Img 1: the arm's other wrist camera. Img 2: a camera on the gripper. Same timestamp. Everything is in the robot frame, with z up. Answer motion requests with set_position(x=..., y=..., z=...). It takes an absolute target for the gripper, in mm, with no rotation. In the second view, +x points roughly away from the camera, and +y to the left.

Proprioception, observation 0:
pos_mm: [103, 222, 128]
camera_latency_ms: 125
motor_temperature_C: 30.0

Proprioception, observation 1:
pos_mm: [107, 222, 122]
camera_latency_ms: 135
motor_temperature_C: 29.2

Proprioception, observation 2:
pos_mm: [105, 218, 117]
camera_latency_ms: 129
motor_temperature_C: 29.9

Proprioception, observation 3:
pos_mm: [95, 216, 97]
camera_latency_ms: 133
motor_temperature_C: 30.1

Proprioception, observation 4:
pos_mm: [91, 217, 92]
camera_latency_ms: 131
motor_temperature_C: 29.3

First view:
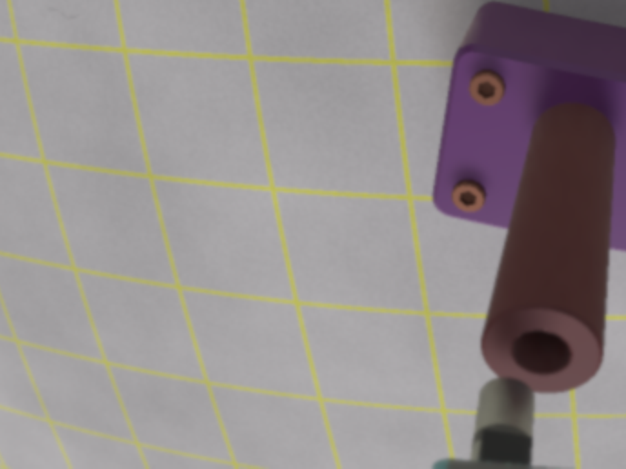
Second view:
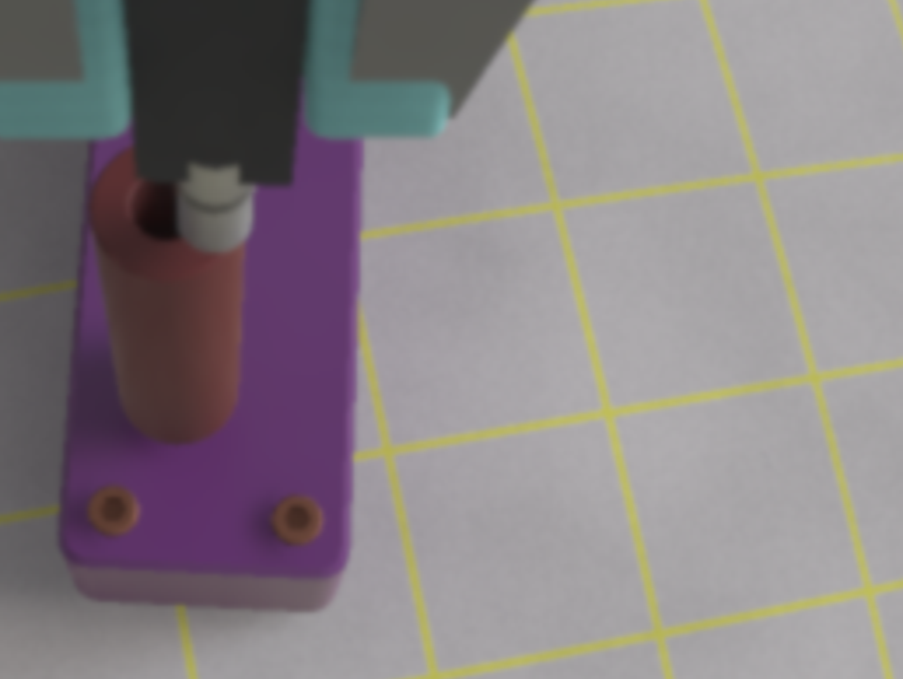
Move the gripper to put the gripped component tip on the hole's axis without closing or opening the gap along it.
set_position(x=93, y=221, z=92)
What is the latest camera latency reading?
131 ms
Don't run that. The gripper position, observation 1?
[107, 222, 122]
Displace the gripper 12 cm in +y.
set_position(x=91, y=337, z=92)
